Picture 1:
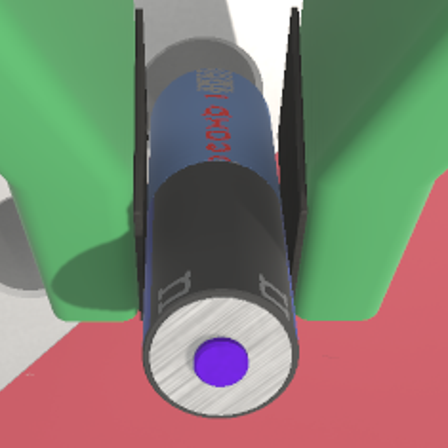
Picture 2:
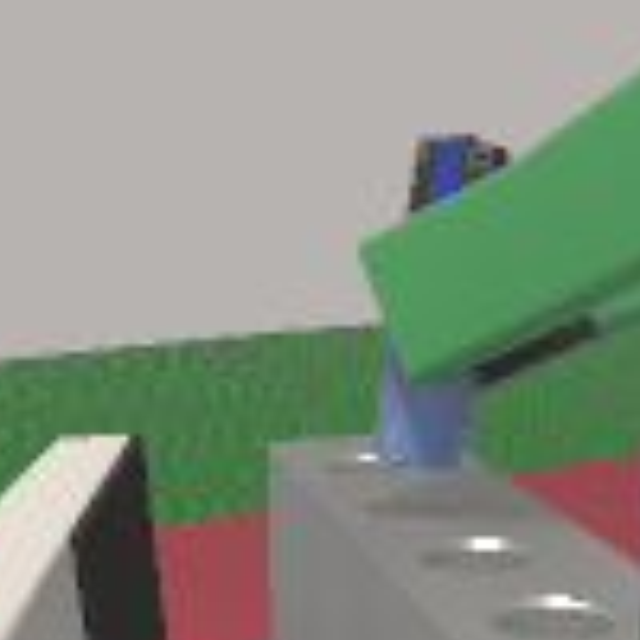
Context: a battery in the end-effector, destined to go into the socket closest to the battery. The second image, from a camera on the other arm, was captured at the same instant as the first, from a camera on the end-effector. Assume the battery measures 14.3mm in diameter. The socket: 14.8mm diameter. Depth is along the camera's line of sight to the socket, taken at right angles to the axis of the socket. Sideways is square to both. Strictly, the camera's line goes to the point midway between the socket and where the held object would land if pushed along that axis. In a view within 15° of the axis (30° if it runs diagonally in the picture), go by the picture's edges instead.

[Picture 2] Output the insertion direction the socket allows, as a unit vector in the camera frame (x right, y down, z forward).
[-0.03, 0.94, 0.33]

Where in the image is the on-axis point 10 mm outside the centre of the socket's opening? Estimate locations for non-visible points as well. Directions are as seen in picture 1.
[214, 137]

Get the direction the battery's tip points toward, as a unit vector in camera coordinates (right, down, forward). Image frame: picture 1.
[0.01, -0.58, 0.82]

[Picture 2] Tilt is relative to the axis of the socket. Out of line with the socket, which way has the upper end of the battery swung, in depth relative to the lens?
Away from the lens

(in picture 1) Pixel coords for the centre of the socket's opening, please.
[198, 98]

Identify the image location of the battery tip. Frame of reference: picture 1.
[210, 123]

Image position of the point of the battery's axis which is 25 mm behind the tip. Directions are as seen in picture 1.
[214, 225]

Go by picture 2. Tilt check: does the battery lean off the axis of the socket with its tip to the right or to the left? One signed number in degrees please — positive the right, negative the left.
-8

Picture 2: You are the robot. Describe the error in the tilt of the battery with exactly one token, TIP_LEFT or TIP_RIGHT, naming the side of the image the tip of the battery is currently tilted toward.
TIP_LEFT

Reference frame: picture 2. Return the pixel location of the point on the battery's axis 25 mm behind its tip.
[440, 304]

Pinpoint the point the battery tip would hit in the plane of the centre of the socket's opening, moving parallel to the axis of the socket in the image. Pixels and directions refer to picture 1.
[199, 98]

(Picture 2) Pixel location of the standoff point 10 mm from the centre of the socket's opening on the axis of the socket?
[417, 442]

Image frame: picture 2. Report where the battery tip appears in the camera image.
[416, 464]

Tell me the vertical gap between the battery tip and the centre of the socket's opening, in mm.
6.5 mm

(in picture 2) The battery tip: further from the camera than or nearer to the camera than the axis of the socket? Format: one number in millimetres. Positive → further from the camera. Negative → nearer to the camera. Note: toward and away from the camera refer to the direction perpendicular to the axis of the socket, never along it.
-0.2

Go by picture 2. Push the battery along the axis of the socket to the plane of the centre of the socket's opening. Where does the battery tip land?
[416, 505]

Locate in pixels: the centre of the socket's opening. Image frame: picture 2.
[417, 505]
